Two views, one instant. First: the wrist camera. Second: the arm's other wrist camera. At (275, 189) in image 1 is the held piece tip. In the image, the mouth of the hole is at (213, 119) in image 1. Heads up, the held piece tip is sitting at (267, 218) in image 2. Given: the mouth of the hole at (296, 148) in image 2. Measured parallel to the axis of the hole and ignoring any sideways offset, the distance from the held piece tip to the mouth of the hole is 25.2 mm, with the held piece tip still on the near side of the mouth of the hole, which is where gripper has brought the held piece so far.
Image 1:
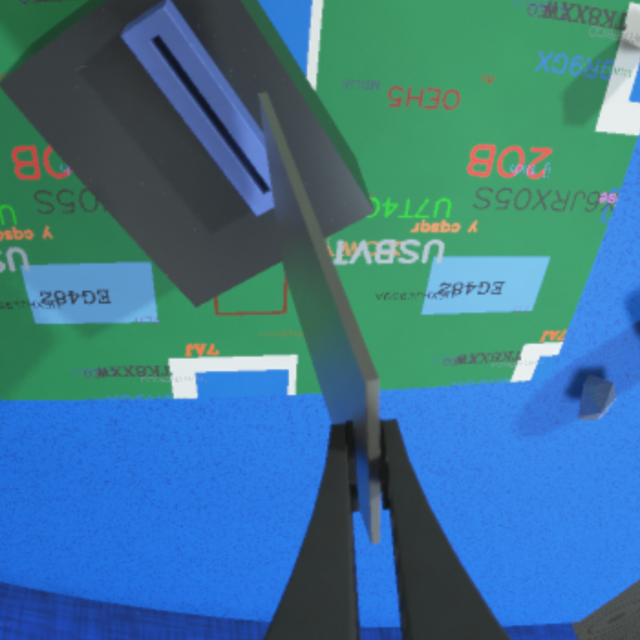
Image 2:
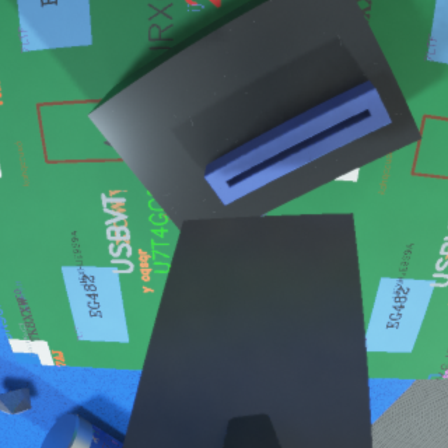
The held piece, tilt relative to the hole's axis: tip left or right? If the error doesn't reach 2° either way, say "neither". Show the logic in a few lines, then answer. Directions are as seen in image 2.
Tip at (267, 218)
50 mm back along its center line: (257, 317)
If it were straight, that would be at (270, 302)
The difference has a component of 14.7 px left
At about 3.29 px/mm, that's 14.7 / 3.29 = 4.5 mm
Its rear end leans asin(4.5 / 50) = 5° that way, so its tip points right
Answer: right
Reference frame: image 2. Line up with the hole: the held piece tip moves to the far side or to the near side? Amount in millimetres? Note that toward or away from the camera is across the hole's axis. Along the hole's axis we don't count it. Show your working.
Image 2: tip at (267, 218), hole at (296, 148)
Image 1: tip at (275, 189), hole at (213, 119)
Let g be the gap along the axis, d the offset away from image 2's camera, and s the offset to the right in image 2
s ≈ -14.4 mm
In image 2 it looks 23.9 mm out along the axis: 0.39 g + 0.92 d + 0.08 s = 23.9
In image 1 it looks 19.6 mm out along the axis: 0.41 g - 0.21 d - 0.89 s = 19.6
Solving: g = 25.1 mm, d = 16.6 mm
Answer: near side, 16.6 mm
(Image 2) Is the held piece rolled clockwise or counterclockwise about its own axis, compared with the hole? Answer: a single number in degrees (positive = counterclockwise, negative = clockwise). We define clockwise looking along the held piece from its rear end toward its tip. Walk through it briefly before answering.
Across its tip, its midline runs from (185, 222) to (351, 215)
Matched to the hole, that would run from (198, 247) to (344, 186)
So it's rolled about 24° clockwise
Answer: -24
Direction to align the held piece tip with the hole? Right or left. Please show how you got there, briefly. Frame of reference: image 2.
Tip at (267, 218), hole at (296, 148)
Gap along the axis ≈ 25.2 mm
Pushed straight in, it lands at (265, 188)
Its miss has a component of 35.0 px left
Scale that way ≈ 2.43 px/mm
Offset = 35.0 / 2.43 = 14.4 mm
Answer: right
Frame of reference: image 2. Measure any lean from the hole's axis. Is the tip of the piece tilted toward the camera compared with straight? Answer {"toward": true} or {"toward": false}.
{"toward": true}
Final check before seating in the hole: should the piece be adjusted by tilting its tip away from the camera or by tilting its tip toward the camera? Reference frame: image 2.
It should be adjusted by tilting its tip 7° away from the camera.
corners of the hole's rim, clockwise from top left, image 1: (149, 41), (158, 35), (270, 190), (262, 194)
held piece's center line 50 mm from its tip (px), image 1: (314, 306)
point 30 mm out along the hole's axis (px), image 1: (210, 163)
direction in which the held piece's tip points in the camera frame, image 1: [-0.27, -0.67, 0.69]
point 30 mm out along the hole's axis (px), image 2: (302, 180)
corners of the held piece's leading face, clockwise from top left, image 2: (184, 220), (351, 212), (351, 217), (185, 224)
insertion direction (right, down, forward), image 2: [0.02, -0.67, 0.74]
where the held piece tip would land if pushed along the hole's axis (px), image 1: (271, 150)
